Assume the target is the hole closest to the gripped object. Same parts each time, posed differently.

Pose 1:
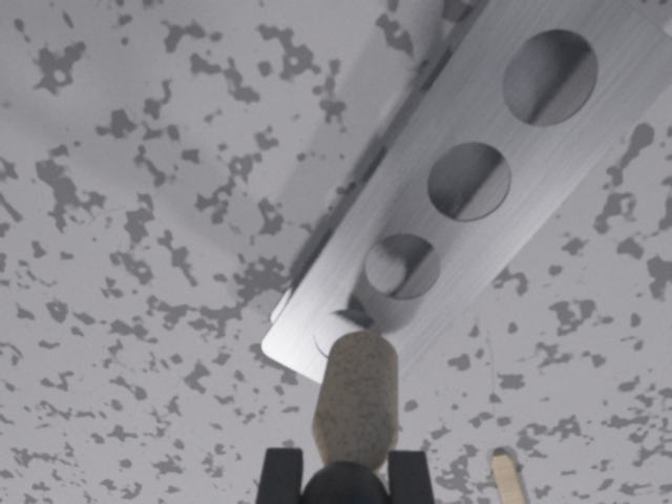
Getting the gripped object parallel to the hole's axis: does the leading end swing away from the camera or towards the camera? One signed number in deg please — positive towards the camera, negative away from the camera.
+0.1
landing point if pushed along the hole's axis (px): (363, 338)

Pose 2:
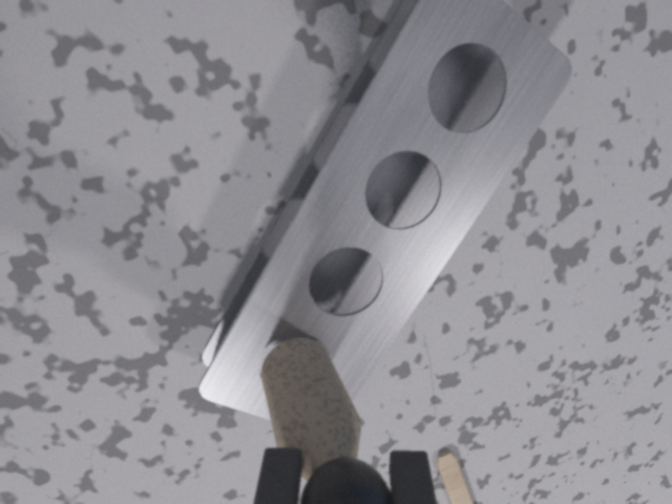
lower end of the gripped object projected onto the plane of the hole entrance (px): (295, 364)

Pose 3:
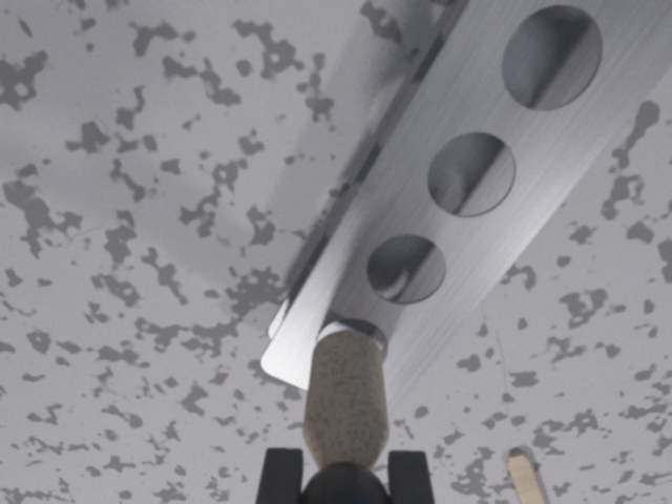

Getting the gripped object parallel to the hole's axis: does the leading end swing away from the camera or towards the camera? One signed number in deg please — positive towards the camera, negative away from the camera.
0.0
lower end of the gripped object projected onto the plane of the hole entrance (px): (346, 353)

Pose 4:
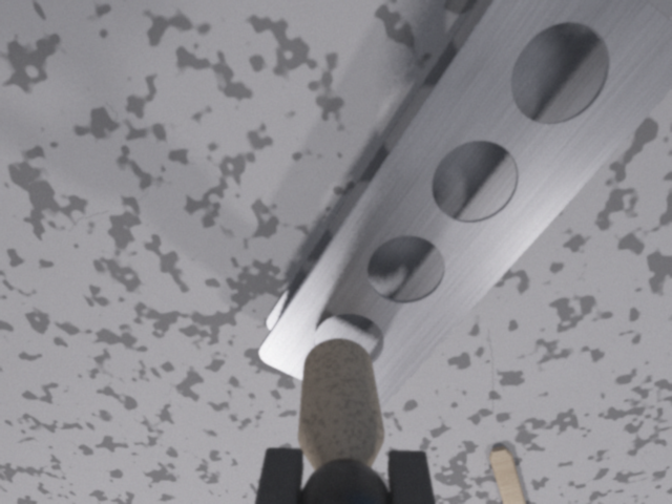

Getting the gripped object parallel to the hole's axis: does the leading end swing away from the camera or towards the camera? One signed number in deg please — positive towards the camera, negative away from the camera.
+6.7
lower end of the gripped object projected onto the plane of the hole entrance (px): (338, 353)
